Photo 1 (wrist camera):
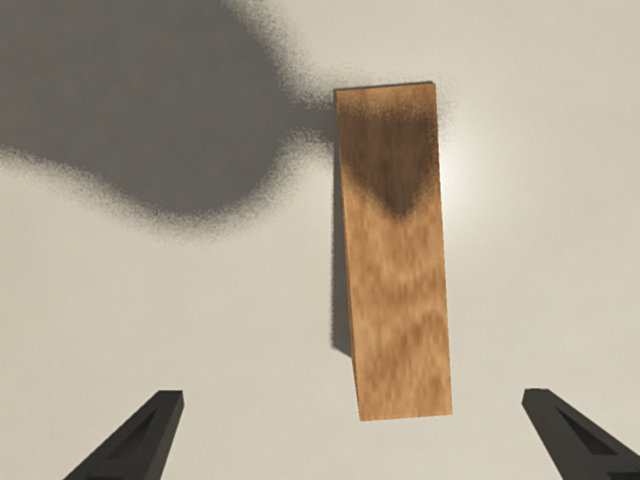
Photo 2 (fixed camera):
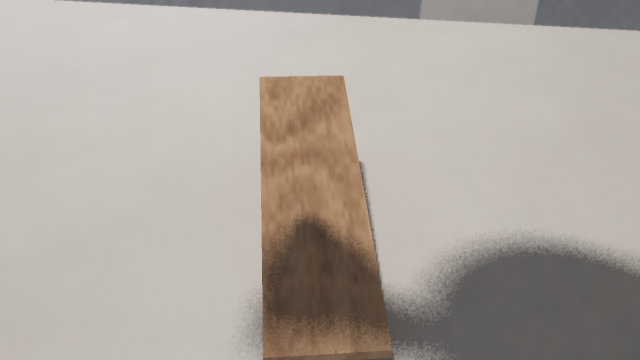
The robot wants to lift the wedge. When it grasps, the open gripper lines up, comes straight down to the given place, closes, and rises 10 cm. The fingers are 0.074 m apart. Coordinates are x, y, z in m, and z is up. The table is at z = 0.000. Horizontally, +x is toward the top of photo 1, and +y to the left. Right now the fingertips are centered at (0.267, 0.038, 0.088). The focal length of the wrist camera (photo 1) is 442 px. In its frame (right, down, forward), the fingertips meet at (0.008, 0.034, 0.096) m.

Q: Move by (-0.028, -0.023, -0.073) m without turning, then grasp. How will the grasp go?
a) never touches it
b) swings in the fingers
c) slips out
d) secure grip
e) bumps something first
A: d

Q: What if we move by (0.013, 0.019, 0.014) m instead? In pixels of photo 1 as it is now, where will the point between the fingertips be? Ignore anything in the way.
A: (259, 395)

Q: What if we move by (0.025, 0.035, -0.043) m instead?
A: (221, 222)

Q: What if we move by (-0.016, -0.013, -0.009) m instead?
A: (400, 420)
